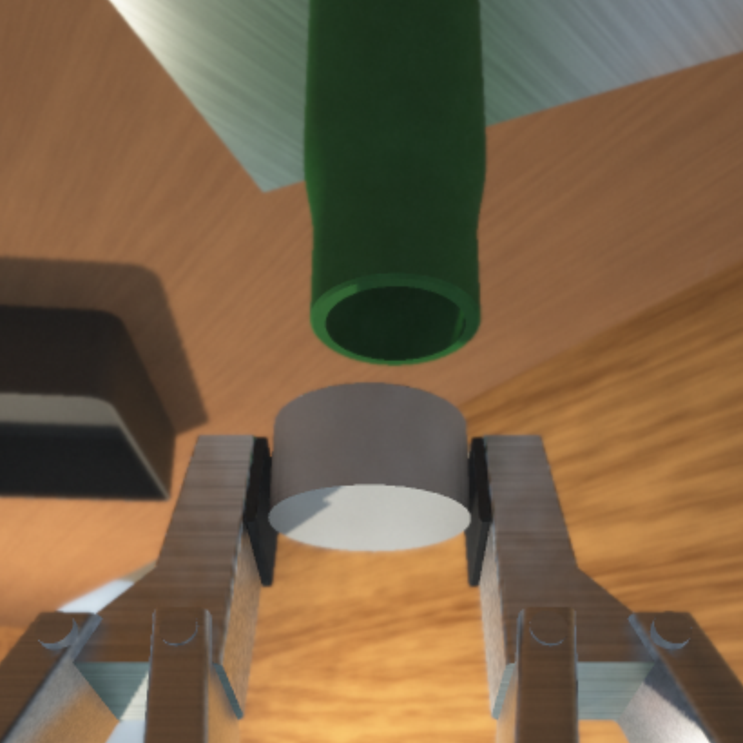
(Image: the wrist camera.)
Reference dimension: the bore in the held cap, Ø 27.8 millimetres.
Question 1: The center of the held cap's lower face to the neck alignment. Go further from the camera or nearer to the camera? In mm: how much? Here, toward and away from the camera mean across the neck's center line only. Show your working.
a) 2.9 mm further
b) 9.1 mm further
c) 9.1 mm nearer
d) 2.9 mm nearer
Leading end at (370, 429), neck at (395, 326)
Gap along the axis ≈ 13.7 mm
Pushed straight on, it lands at (371, 354)
Its miss has a component of 28.1 px further from the camera
Scale that way ≈ 3.1 px/mm
Offset = 28.1 / 3.1 = 9.1 mm
Answer: c
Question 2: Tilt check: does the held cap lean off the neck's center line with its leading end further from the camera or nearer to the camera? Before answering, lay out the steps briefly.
Leading end at (370, 429)
10 mm back along its center line: (370, 486)
If it were straight, that would be at (370, 487)
The difference has a component of 1.2 px nearer to the camera
At about 1.98 px/mm, that's 1.2 / 1.98 = 0.6 mm
Its back end leans asin(0.6 / 10) = 3° that way, so its leading end points further from the camera
Answer: Further
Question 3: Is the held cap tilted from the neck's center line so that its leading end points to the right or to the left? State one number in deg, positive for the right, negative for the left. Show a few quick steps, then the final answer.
Leading end at (370, 429)
10 mm back along its center line: (370, 486)
If it were straight, that would be at (370, 487)
The difference has a component of 0.1 px to the right
At about 6.25 px/mm, that's 0.1 / 6.25 = 0.0 mm
Its back end leans asin(0.0 / 10) = 0° that way
Answer: 0
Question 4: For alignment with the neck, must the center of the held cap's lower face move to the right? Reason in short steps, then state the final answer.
Leading end at (370, 429), neck at (395, 326)
Gap along the axis ≈ 13.7 mm
Pushed straight on, it lands at (371, 354)
Its miss has a component of 24.1 px to the left
Scale that way ≈ 6.1 px/mm
Offset = 24.1 / 6.1 = 4.0 mm
Answer: Yes
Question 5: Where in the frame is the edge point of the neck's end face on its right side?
(477, 327)
